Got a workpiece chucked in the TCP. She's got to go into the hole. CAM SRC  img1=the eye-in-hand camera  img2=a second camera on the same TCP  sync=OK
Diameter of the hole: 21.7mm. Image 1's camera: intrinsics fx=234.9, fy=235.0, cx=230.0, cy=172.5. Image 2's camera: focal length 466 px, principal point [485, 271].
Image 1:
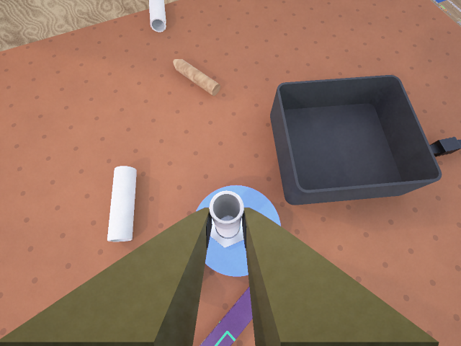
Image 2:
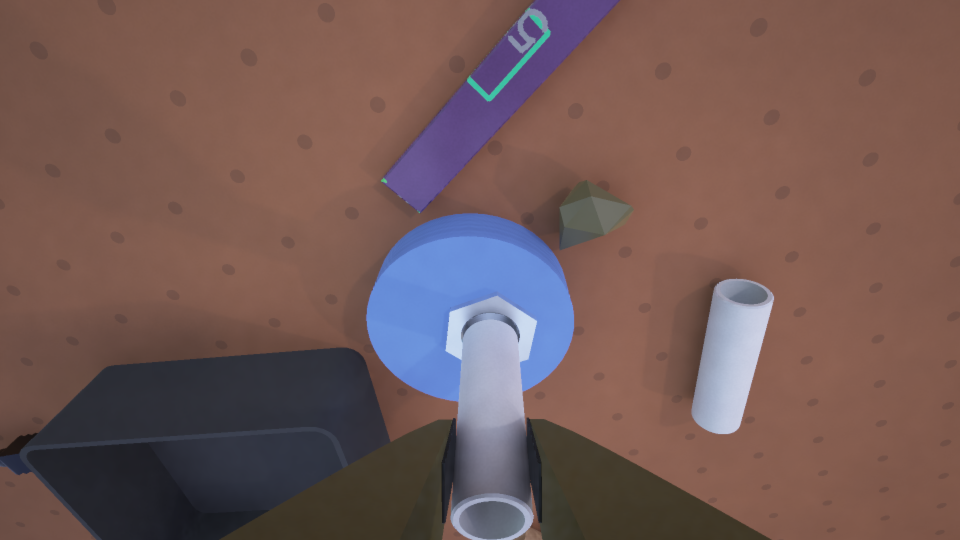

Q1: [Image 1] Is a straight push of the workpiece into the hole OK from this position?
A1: Yes. It's lined up and straight, so push it straight in.
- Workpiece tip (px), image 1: [227, 225]
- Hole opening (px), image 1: [227, 225]
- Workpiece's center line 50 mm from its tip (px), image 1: [227, 214]
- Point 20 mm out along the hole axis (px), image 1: [227, 222]
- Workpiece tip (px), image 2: [490, 341]
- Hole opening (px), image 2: [490, 336]
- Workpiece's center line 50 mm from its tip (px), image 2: [491, 450]
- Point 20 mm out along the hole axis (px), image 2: [490, 371]
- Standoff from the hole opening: 3.2 mm
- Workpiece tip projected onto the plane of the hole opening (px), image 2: [490, 336]
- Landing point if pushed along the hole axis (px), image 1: [227, 225]
